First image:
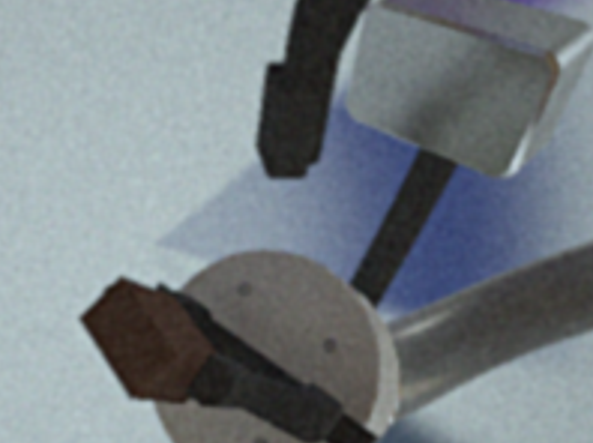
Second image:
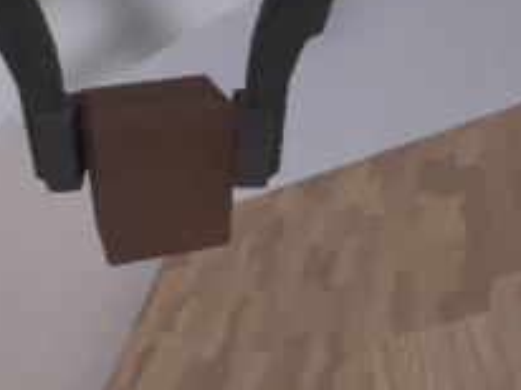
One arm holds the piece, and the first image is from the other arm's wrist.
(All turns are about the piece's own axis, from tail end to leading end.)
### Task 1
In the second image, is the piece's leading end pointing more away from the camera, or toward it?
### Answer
away

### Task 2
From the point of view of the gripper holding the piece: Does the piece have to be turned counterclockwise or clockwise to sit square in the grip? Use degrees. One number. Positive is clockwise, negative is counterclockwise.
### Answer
16

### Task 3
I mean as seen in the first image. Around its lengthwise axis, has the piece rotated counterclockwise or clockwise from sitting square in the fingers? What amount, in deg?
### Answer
16° clockwise

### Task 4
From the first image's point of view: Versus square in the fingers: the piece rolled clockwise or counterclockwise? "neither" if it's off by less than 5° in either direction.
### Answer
clockwise

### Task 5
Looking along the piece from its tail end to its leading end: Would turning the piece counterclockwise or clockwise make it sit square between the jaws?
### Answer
clockwise
